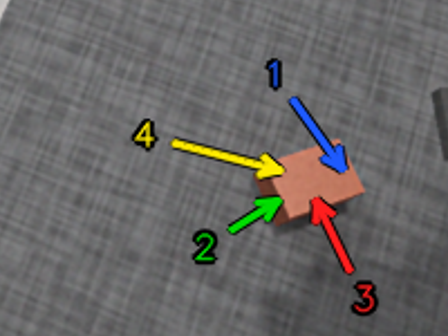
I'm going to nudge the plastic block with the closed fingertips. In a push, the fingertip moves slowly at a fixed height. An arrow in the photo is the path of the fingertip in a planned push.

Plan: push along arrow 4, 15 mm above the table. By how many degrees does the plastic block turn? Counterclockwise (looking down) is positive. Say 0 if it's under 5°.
0
